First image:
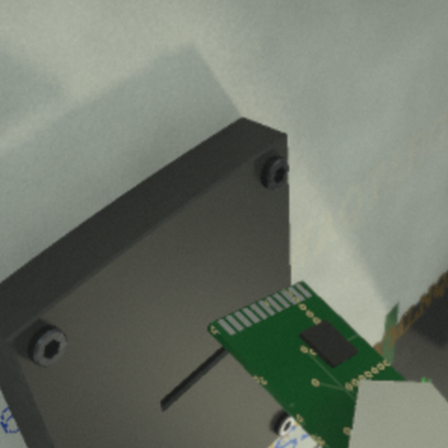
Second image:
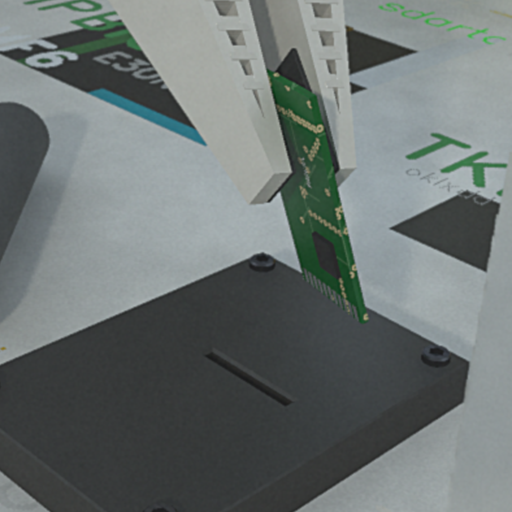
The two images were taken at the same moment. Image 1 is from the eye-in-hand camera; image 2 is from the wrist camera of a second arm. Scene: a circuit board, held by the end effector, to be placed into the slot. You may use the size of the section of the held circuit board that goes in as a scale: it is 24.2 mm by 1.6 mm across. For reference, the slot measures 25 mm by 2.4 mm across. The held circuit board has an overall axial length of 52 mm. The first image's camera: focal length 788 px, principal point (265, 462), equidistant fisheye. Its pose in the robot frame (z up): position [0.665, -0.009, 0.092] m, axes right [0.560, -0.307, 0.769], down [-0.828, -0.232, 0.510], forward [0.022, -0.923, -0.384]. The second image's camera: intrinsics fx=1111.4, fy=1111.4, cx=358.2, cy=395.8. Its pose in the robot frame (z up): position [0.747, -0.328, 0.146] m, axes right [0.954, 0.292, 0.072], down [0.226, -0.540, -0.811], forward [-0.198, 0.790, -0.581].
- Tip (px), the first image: (256, 303)
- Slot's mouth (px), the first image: (206, 366)
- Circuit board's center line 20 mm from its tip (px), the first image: (334, 379)
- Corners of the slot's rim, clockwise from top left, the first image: (162, 401), (245, 327), (246, 335), (164, 408)
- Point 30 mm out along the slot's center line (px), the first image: (324, 440)
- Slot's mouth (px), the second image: (247, 375)
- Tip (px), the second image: (335, 299)
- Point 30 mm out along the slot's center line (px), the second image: (249, 249)
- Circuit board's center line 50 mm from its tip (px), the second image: (281, 86)
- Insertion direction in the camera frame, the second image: [-0.07, 0.81, 0.58]
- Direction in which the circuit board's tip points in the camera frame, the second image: [0.19, 0.74, 0.64]
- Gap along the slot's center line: 12 mm
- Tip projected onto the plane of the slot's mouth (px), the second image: (332, 345)
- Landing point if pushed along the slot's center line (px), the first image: (208, 276)
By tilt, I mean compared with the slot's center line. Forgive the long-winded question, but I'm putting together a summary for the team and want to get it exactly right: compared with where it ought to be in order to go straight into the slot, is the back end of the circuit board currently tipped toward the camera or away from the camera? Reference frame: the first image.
Away
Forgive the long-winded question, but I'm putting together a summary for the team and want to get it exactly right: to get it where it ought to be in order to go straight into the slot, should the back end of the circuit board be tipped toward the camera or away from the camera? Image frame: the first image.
Toward
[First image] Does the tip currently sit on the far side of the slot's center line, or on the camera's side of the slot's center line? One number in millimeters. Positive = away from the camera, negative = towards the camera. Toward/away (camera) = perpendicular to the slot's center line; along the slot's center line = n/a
-16
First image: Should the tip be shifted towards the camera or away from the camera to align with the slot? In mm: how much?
Away, 16 mm
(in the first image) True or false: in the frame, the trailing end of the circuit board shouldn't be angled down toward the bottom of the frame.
True
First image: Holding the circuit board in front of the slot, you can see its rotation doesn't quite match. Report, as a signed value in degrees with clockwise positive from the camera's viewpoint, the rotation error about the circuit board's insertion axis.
+14.6 degrees
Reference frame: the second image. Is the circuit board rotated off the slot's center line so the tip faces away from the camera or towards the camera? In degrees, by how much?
Away, 4.8°
